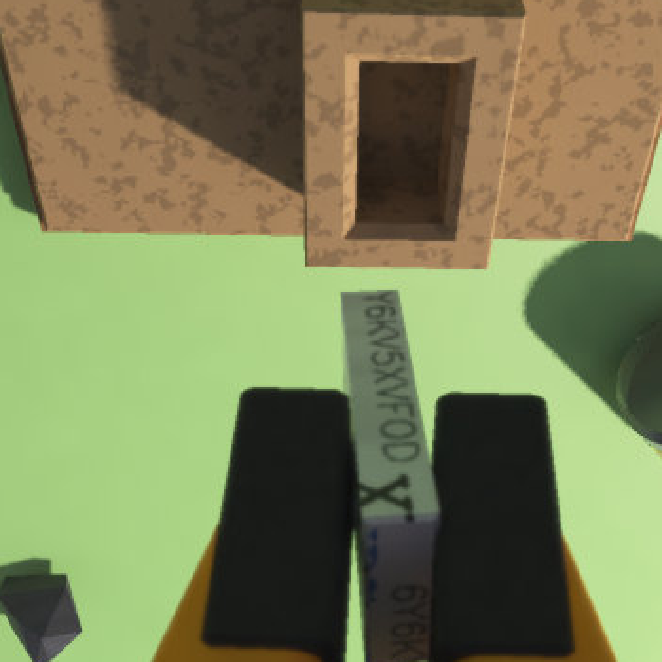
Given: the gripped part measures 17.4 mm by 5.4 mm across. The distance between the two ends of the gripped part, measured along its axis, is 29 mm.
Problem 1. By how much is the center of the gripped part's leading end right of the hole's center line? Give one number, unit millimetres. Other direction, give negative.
-5.4

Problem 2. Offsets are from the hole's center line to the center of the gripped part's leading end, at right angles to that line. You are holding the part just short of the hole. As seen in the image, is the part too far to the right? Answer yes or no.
No

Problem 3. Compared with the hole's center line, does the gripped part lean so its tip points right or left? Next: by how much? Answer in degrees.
left, 4°

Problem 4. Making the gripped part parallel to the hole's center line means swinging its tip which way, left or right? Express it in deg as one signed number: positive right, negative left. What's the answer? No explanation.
+4

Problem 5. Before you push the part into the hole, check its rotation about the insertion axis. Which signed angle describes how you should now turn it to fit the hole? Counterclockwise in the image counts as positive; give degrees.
-2°

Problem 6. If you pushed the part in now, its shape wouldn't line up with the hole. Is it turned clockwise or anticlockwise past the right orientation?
It's turned anticlockwise past it.

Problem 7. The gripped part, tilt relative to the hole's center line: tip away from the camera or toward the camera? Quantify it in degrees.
away, 5°

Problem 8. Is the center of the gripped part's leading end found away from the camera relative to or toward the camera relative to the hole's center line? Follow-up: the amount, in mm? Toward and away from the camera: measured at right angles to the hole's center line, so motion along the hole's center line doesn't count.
toward, 1.9 mm

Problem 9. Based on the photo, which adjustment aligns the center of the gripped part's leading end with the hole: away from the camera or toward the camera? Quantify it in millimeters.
away, 1.9 mm

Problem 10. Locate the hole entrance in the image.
[405, 154]

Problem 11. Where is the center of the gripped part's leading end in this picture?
[369, 361]

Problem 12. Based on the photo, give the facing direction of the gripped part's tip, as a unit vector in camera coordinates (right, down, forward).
[-0.08, -0.59, 0.80]

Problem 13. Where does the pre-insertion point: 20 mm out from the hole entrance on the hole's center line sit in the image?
[413, 244]

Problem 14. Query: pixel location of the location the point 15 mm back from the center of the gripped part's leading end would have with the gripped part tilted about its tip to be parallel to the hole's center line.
[373, 480]

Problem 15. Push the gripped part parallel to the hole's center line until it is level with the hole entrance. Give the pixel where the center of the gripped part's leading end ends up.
[363, 145]
